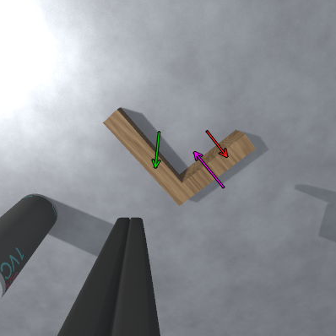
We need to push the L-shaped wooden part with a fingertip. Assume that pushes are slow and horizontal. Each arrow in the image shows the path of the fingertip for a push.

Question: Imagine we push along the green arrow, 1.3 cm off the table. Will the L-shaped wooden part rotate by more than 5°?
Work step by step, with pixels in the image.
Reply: The push goes from [159, 132] to [155, 167].
In the image, it goes mostly down.
The center of mass is at [175, 159].
The push's line passes left of the center of mass.
Pushing down, left of the center of mass, turns it counterclockwise.
Answer: Yes
